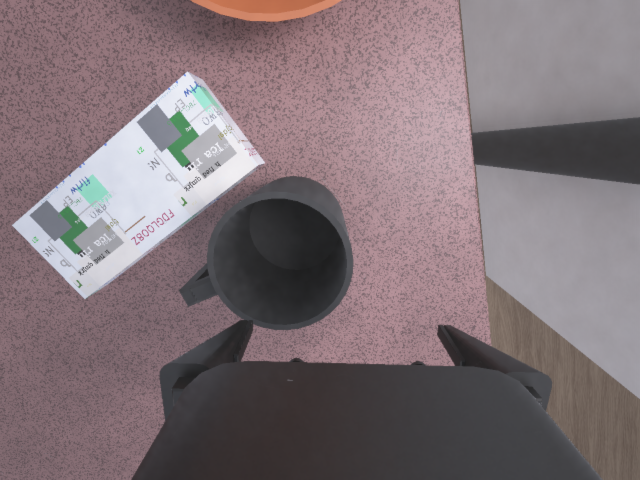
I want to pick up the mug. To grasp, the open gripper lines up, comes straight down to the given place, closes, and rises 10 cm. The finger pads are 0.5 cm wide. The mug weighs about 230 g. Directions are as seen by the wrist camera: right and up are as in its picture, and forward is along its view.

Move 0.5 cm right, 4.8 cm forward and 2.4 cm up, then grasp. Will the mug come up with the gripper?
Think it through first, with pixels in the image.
Open fingertips: [278, 263] and [417, 266]
Their height above the table: 7.9 cm
Way in: clear.
The fingers overlap it by 1.3 cm from their tips.
Width at the pads: 0.3 cm
Once gripped, the pads press on it head-on.
Weight: about 230 g
Center of mass: [282, 242], 4.3 cm horizontally from the middle of where it's gripped
The pads can hold that.
Answer: Yes
